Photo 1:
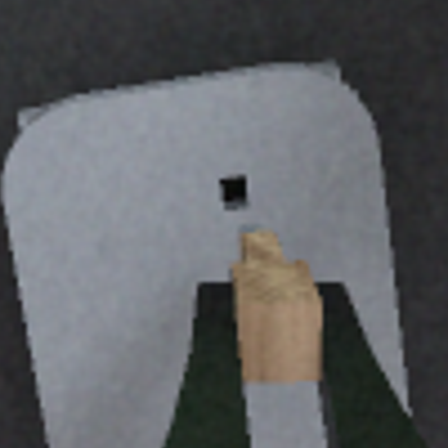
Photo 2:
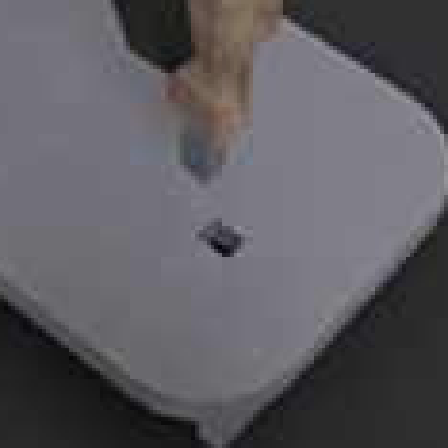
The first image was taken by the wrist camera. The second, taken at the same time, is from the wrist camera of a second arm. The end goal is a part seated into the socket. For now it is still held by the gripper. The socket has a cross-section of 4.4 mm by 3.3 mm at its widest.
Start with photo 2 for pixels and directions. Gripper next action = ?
Roll the part 7 deg counterclockwise, as seen from its tail end. Shift the part 2.8 mm right and 1.0 mm to the near side. Then guide it straight in.

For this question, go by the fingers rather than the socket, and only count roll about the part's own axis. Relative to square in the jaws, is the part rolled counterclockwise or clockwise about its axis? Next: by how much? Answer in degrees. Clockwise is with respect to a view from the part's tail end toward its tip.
Hard to tell from this view: probably between 6 deg clockwise and 24 deg counterclockwise. A closer look or another angle would help.
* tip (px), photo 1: (251, 239)
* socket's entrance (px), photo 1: (234, 193)
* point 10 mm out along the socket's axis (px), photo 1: (240, 215)
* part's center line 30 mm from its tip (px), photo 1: (275, 323)
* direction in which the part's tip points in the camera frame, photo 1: [0.00, -0.32, 0.95]
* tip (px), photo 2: (201, 167)
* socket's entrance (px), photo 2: (221, 238)
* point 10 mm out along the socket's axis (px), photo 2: (227, 184)
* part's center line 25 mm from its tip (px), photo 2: (214, 6)
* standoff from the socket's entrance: 11.0 mm
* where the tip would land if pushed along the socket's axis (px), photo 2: (196, 228)
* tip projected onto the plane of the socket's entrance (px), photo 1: (243, 213)

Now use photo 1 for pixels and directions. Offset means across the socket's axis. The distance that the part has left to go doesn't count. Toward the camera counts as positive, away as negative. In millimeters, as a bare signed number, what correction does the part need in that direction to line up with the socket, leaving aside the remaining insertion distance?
3.0

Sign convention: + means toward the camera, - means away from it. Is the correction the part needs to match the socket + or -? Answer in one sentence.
The correction is +.
